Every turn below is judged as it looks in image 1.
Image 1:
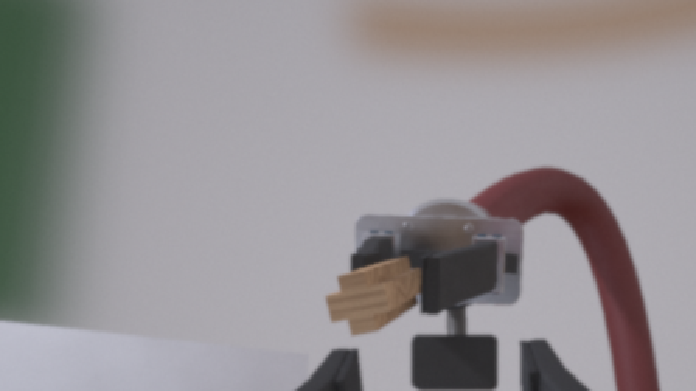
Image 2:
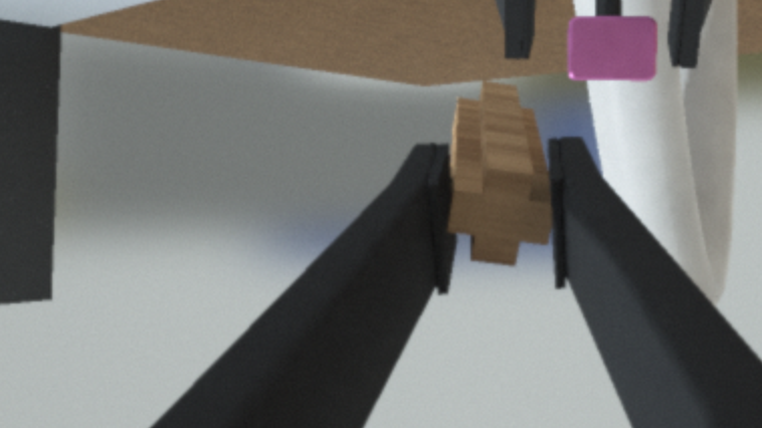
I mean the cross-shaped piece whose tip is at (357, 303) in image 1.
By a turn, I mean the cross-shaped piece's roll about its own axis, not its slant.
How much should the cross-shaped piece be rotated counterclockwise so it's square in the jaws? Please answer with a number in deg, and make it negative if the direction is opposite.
-13

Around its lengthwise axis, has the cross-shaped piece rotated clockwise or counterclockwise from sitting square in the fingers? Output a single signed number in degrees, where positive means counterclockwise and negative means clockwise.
+13
